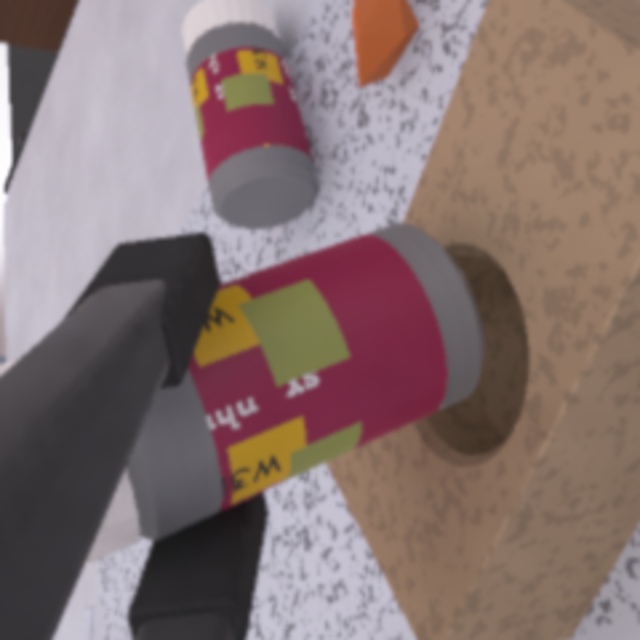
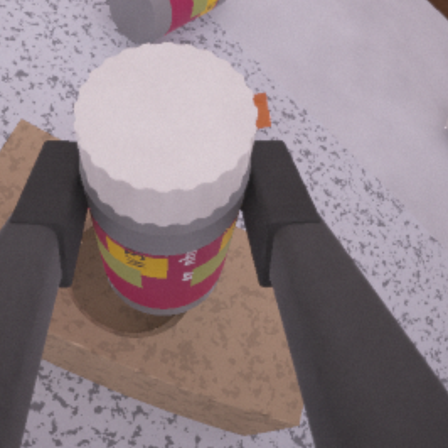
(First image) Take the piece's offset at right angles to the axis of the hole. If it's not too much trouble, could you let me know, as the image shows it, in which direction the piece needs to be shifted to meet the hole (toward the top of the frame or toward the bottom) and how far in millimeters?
Toward the bottom of the frame, 7 mm
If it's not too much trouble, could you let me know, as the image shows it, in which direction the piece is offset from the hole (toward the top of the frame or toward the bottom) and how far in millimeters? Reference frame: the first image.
Toward the top of the frame, 7 mm
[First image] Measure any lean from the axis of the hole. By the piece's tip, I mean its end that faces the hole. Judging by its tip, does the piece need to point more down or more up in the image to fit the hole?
down
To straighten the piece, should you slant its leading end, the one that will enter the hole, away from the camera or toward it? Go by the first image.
away
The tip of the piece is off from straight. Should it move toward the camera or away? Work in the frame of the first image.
away
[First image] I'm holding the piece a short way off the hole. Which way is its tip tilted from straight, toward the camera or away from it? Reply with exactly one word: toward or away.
toward
